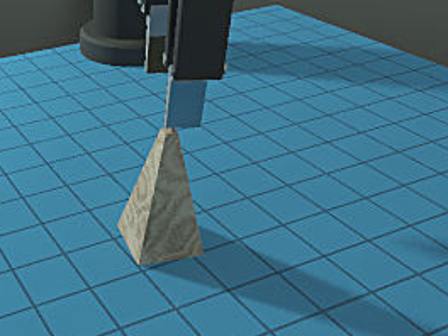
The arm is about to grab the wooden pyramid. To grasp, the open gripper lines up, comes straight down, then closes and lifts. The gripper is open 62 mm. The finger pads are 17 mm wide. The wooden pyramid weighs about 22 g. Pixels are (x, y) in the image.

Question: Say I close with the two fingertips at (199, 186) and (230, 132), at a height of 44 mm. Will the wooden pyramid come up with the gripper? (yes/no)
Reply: no
